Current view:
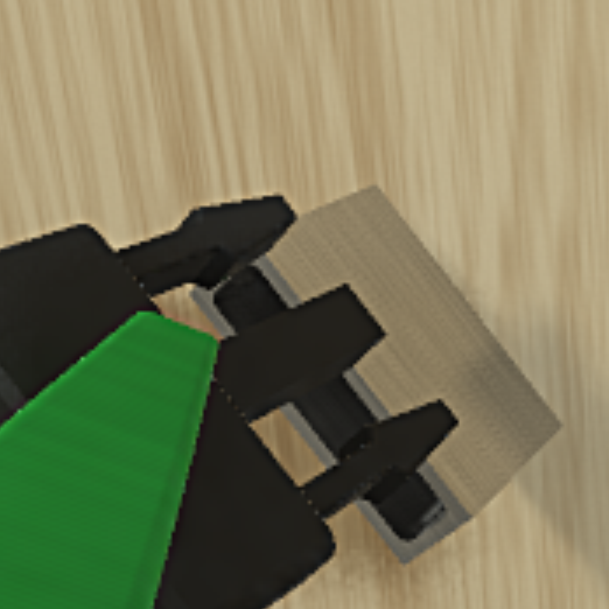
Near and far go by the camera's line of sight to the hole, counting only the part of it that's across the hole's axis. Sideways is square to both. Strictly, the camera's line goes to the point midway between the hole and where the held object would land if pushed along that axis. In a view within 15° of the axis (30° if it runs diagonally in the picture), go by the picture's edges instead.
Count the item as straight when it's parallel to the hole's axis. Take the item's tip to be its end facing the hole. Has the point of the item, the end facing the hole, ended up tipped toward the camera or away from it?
Toward the camera
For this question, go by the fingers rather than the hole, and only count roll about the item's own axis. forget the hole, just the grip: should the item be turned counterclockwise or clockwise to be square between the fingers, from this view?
counterclockwise
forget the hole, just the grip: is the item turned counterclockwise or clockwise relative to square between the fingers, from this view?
clockwise
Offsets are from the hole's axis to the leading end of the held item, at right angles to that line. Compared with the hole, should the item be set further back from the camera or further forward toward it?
Further back
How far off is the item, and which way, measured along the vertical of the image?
6.3 mm toward the top
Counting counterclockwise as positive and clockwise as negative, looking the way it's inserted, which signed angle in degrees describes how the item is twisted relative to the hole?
3.4°
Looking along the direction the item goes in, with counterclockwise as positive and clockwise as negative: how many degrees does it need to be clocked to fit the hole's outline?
-3.4°
